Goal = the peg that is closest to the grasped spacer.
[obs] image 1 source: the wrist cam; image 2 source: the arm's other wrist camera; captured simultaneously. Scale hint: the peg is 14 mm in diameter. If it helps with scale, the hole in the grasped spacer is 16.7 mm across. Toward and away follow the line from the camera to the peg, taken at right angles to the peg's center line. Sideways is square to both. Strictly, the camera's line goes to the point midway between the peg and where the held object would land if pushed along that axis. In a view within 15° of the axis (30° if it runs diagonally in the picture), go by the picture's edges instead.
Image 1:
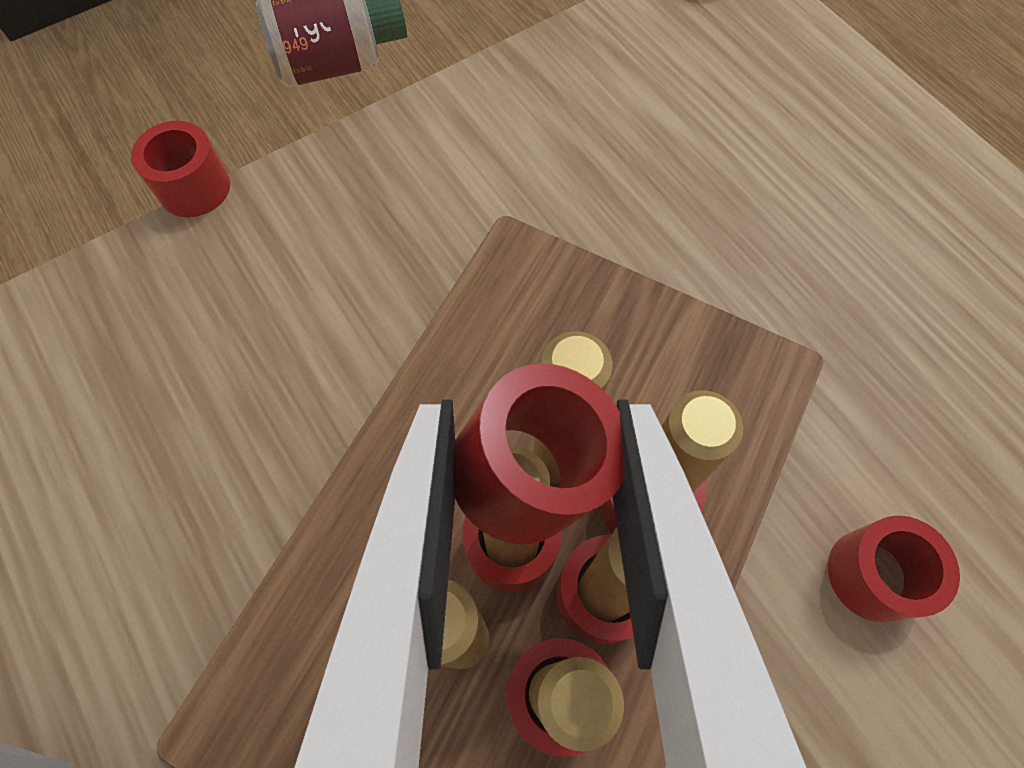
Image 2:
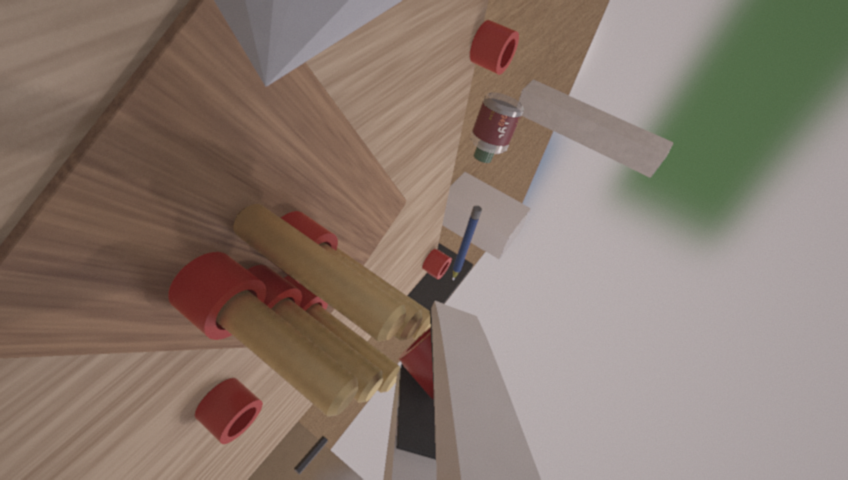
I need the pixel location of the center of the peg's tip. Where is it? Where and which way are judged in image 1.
(511, 479)
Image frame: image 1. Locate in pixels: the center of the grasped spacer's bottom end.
(516, 474)
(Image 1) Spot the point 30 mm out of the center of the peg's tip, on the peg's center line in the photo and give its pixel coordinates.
(511, 424)
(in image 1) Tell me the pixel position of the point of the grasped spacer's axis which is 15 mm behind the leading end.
(548, 444)
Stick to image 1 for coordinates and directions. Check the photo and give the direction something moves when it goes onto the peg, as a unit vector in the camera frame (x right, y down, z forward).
[0.00, 0.39, 0.92]
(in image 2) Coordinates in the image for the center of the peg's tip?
(414, 328)
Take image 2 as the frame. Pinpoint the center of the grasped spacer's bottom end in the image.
(422, 336)
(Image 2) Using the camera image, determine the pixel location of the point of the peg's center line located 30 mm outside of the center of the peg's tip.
(482, 376)
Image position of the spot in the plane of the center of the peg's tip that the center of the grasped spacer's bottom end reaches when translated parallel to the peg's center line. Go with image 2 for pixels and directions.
(413, 330)
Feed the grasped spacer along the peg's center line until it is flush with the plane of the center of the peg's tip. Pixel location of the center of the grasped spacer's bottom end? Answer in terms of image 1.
(516, 480)
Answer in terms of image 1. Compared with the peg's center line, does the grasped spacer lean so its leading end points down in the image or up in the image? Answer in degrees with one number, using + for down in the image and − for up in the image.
4
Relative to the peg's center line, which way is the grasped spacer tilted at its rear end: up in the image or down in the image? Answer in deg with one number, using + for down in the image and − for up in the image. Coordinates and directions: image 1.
-4
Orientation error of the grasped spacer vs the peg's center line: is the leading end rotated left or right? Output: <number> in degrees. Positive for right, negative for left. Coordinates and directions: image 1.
-19
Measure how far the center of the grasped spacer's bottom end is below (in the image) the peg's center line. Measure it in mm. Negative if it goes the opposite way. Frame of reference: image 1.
0
